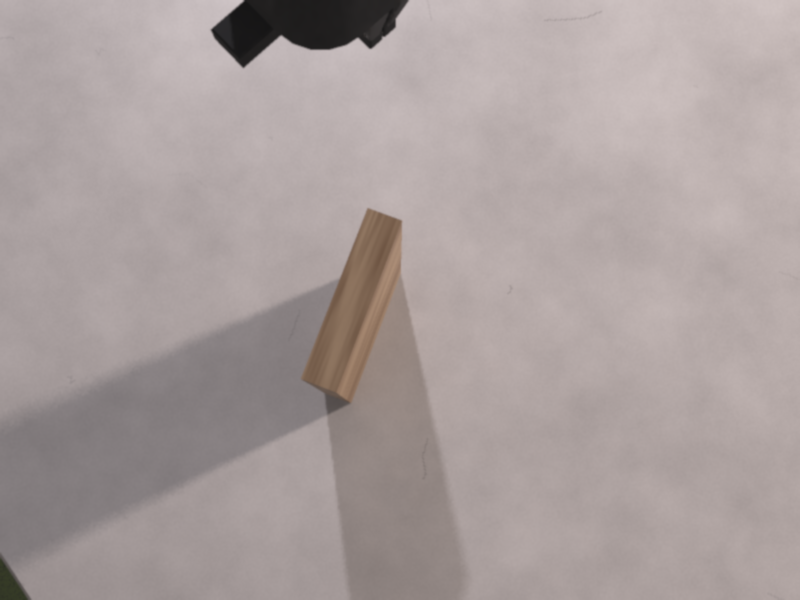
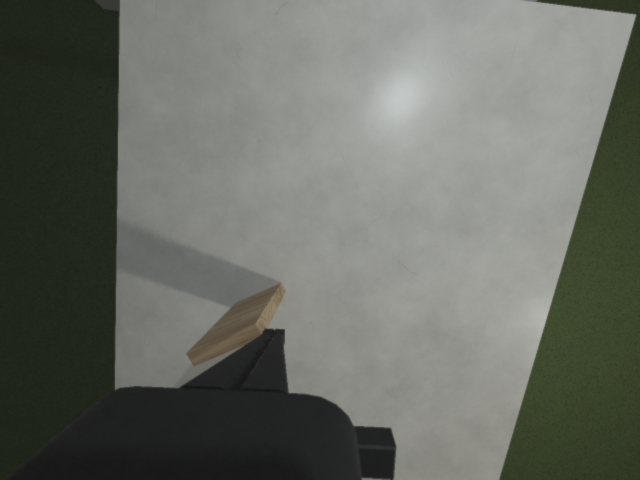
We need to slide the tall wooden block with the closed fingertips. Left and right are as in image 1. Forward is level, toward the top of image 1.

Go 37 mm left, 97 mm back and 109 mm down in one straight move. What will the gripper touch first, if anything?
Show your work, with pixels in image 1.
Path of the gripper's tip: [374, 29] to [288, 380]
Height above the table: 160 mm to 51 mm
After 107 mm, a finger hits the tall wooden block at [334, 291].
Answer: The tall wooden block
